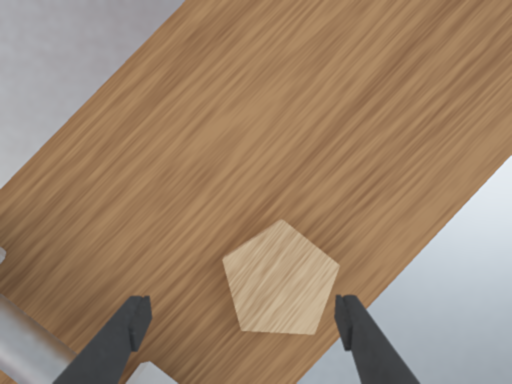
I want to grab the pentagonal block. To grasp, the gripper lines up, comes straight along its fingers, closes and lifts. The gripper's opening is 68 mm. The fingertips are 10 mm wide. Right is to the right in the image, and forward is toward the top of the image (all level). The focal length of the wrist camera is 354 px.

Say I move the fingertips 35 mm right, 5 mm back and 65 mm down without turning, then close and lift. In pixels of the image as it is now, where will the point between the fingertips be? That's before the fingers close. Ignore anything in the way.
[312, 282]

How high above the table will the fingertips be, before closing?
11 mm

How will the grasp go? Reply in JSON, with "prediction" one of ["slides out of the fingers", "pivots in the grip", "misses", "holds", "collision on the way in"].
{"prediction": "collision on the way in"}

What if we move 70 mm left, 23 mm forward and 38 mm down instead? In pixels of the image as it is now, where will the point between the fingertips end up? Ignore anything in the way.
[102, 234]

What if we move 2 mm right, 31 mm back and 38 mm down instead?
[250, 350]
